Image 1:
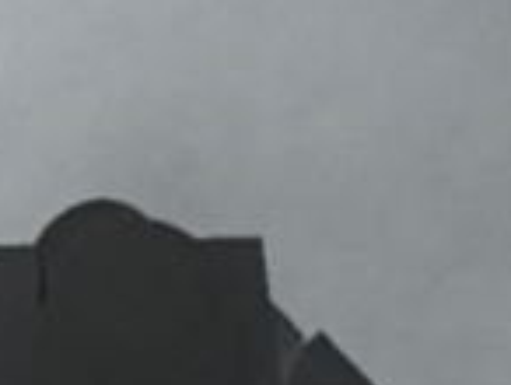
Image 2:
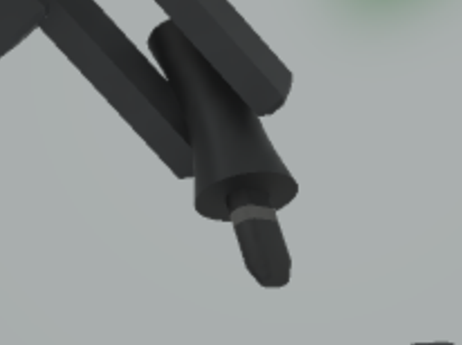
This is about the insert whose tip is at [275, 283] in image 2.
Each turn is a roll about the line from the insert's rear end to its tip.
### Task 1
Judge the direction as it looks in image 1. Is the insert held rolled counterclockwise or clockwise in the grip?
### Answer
Clockwise

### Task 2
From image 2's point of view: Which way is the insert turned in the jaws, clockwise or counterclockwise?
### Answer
Counterclockwise

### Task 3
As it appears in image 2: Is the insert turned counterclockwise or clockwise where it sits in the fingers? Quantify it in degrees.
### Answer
10° counterclockwise

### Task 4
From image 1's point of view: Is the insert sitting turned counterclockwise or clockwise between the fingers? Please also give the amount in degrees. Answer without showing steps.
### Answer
10° clockwise
